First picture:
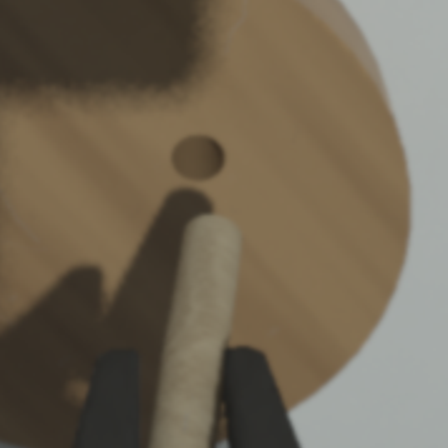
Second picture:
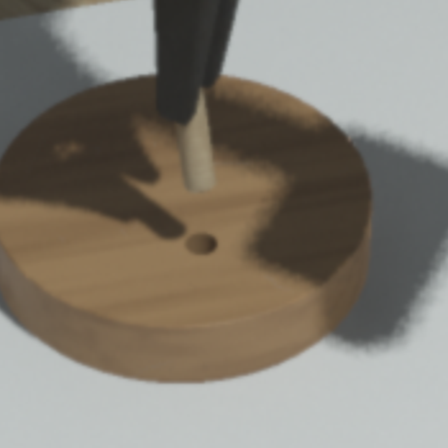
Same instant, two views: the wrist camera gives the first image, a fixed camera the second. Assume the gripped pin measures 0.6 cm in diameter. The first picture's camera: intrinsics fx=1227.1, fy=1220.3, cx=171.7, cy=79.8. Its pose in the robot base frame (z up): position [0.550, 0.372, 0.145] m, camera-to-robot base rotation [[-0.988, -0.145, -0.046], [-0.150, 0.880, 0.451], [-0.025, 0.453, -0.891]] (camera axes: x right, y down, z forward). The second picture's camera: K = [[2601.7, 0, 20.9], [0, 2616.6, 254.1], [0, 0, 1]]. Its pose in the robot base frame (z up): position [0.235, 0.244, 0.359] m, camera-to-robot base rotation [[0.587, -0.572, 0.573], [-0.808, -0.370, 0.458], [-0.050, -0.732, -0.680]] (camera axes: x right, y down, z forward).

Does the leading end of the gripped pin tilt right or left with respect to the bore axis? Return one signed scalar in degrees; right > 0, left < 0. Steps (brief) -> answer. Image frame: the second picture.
Leading end at [200, 186]
10 mm back along its center line: [193, 140]
If it were straight, that would be at [200, 145]
The difference has a component of 6.7 px left
At about 5.48 px/mm, that's 6.7 / 5.48 = 1.2 mm
Its rear end leans asin(1.2 / 10) = 7° that way, so its leading end points right
Answer: 7

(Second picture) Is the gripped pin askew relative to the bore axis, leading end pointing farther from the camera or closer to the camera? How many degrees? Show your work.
Leading end at [200, 186]
10 mm back along its center line: [193, 140]
If it were straight, that would be at [200, 145]
The difference has a component of 6.3 px farther from the camera
At about 3.58 px/mm, that's 6.3 / 3.58 = 1.8 mm
Its rear end leans asin(1.8 / 10) = 10° that way, so its leading end points closer to the camera
Answer: 10° closer

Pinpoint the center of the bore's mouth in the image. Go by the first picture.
[198, 158]

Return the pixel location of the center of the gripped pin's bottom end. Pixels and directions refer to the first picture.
[213, 231]

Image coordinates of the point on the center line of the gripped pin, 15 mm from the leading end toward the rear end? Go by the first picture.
[196, 344]

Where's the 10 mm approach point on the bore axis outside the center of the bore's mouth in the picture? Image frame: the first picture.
[197, 205]

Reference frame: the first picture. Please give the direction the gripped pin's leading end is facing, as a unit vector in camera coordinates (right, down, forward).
[0.13, -0.61, 0.78]

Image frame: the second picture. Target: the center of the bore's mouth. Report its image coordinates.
[201, 244]

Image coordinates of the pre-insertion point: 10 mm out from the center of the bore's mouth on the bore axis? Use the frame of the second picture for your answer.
[201, 204]

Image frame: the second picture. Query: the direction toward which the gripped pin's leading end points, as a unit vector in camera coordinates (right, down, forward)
[0.16, 0.83, 0.53]

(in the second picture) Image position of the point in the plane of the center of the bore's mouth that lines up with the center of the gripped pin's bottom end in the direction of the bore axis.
[200, 250]

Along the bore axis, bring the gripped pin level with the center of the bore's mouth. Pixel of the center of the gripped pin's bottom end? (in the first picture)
[213, 153]
